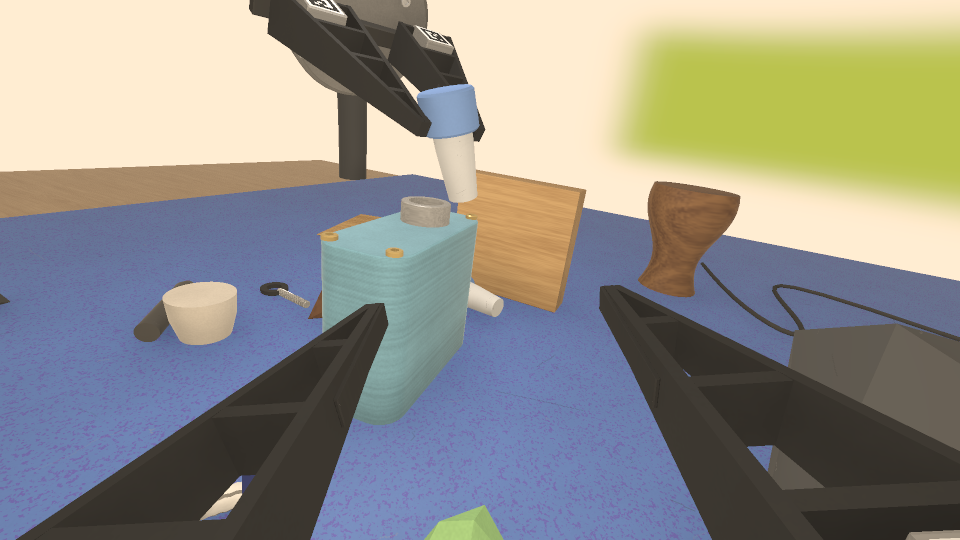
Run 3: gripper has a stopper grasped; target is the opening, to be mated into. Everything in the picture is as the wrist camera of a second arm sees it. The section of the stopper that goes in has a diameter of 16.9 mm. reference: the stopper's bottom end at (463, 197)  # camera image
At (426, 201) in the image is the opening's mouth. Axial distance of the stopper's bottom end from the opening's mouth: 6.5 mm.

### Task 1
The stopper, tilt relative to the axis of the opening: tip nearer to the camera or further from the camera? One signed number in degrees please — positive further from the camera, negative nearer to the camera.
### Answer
10
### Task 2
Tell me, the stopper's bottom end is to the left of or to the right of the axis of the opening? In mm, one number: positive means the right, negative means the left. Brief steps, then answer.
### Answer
Tip at (463, 197), opening at (426, 201)
Gap along the axis ≈ 6.5 mm
Pushed straight in, it lands at (461, 211)
Its miss has a component of 35.9 px to the right
Scale that way ≈ 2.09 px/mm
Offset = 35.9 / 2.09 = 17.2 mm
=> 17.2
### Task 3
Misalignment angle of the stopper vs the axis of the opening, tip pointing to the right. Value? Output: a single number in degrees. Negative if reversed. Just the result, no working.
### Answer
16
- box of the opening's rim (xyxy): [408, 197, 444, 205]
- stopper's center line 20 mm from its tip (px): (455, 153)
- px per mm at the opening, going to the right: 2.0
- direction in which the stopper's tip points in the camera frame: [0.14, 0.85, 0.51]
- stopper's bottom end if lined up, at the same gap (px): (427, 188)
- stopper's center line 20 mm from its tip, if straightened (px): (468, 152)
